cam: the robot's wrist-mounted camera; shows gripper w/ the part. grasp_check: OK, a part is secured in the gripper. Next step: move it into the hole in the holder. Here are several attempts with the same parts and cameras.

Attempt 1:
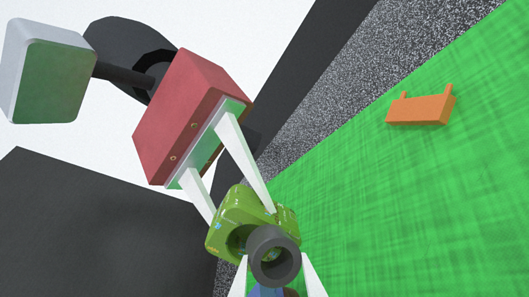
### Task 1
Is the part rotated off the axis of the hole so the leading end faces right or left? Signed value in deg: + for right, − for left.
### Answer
-11
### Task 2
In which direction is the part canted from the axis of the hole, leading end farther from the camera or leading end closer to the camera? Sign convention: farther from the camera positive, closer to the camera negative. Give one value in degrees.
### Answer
17
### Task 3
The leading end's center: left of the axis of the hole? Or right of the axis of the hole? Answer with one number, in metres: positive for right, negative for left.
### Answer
0.0109
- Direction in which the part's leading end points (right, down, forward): [-0.20, -0.02, 0.98]
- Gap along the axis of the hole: 0.0047 m

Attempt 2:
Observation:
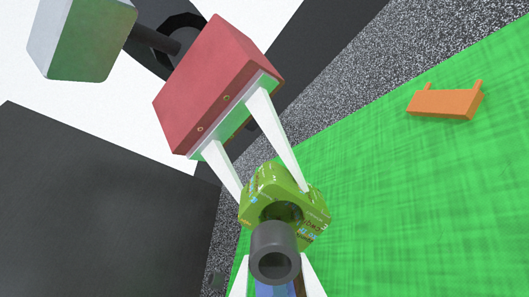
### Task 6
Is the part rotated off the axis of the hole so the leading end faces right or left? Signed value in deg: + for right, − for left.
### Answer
0
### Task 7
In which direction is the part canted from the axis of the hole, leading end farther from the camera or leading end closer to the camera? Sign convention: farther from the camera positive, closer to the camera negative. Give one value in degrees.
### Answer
5
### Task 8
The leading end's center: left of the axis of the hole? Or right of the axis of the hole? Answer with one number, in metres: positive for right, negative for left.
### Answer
-0.0062
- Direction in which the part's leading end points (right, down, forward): [0.00, -0.30, 0.95]
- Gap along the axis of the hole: 0.0128 m

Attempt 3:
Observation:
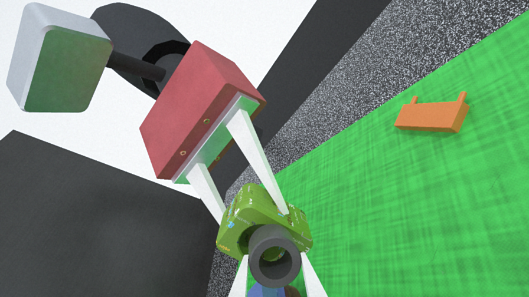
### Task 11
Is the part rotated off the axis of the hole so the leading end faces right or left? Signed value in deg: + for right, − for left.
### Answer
-4
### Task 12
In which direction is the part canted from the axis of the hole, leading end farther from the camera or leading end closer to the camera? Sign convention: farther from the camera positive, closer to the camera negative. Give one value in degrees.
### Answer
18
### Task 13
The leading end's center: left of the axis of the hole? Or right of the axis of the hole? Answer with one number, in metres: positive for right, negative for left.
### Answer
0.0058
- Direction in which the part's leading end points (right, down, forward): [-0.07, -0.02, 1.00]
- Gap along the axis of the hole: 0.0043 m

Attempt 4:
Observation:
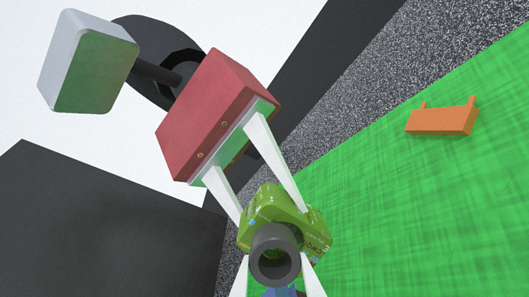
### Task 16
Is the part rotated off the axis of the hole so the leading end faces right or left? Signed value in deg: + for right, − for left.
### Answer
-1
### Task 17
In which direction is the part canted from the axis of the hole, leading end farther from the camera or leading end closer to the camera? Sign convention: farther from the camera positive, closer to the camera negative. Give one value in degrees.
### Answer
11
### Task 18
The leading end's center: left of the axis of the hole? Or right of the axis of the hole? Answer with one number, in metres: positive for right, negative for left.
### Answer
-0.0049
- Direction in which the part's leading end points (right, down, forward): [0.00, -0.09, 1.00]
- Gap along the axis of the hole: 0.0058 m

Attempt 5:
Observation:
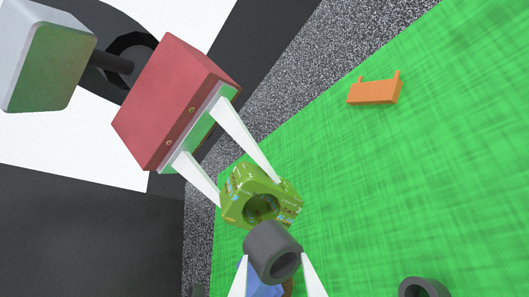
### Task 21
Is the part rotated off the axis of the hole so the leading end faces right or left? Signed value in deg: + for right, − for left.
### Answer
-14
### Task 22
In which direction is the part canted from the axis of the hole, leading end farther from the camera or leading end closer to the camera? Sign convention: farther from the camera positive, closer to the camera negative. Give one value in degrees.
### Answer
-9
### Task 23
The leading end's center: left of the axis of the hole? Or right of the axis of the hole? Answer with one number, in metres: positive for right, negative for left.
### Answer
-0.0054
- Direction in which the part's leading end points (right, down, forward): [-0.50, -0.38, 0.78]
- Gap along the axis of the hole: 0.0330 m

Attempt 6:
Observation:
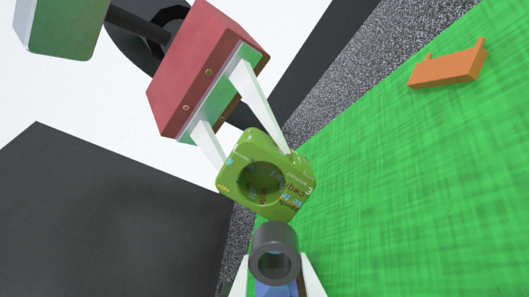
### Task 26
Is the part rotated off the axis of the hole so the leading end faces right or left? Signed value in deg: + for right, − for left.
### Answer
0
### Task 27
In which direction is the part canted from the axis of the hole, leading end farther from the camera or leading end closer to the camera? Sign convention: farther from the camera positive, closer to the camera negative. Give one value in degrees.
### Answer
3
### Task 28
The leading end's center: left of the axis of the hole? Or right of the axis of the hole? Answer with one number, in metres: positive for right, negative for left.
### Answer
0.0098
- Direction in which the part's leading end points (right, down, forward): [0.06, -0.25, 0.97]
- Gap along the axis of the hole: 0.0080 m

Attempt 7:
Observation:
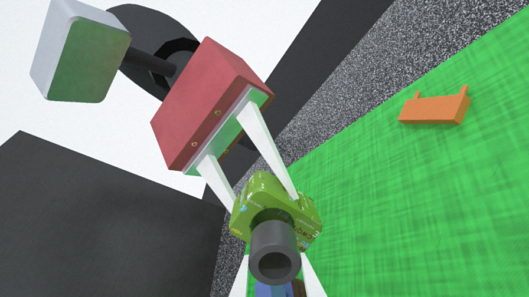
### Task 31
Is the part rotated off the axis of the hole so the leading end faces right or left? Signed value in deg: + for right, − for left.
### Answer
0
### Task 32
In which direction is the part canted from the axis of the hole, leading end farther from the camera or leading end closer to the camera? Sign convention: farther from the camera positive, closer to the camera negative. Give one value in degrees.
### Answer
0
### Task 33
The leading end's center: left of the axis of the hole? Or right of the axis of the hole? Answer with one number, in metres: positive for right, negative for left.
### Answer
0.0000
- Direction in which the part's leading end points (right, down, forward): [0.00, -0.30, 0.95]
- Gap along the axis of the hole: 0.0114 m

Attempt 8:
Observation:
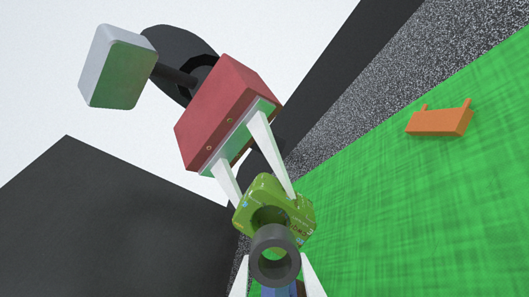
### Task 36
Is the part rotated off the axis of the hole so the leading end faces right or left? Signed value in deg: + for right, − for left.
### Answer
-4
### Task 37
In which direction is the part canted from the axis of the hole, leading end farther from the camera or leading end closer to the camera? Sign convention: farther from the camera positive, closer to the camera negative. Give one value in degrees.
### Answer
13
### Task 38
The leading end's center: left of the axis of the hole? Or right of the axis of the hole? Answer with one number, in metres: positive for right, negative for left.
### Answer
0.0037
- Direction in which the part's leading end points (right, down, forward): [0.02, -0.05, 1.00]
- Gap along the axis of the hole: 0.0281 m
